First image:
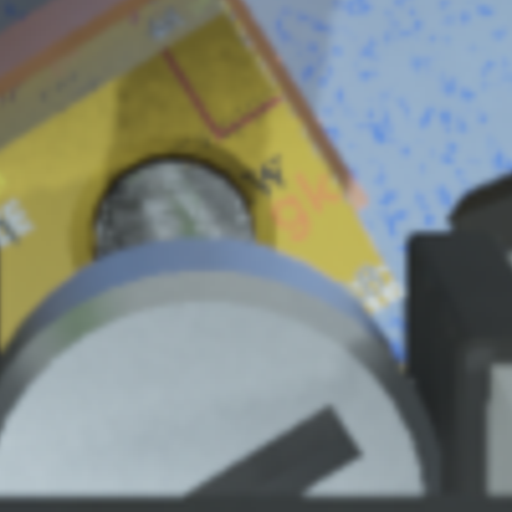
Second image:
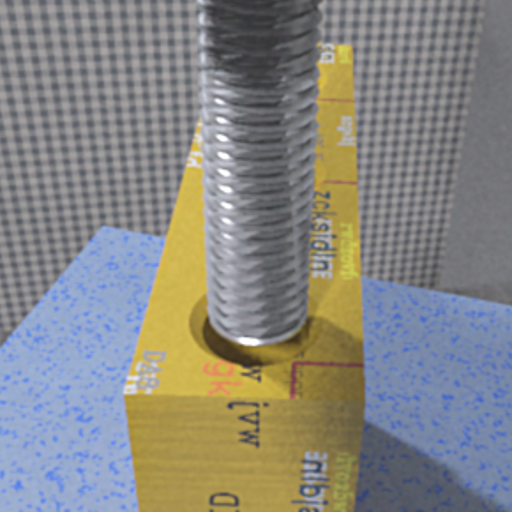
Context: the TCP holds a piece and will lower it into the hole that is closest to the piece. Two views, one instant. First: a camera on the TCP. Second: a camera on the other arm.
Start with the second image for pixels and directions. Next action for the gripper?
It's lined up and straight, so guide it straight in.

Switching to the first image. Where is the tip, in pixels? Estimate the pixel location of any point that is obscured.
(174, 237)

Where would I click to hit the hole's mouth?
(173, 238)

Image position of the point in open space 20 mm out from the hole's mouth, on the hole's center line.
(178, 279)

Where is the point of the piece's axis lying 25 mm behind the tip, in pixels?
(179, 290)

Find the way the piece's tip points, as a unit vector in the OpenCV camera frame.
[-0.03, -0.14, 0.99]

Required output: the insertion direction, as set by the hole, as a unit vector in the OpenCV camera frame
[-0.04, -0.14, 0.99]

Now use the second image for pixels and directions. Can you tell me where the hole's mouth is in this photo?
(256, 319)

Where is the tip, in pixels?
(258, 314)

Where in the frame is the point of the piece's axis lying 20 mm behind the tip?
(258, 210)

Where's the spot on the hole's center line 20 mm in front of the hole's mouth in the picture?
(256, 216)

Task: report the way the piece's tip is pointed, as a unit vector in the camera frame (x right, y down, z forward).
[-0.07, 0.81, 0.58]

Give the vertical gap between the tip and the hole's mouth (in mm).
1.2 mm

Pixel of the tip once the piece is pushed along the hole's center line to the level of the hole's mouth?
(258, 320)

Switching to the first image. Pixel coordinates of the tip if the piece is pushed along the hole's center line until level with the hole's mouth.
(173, 235)
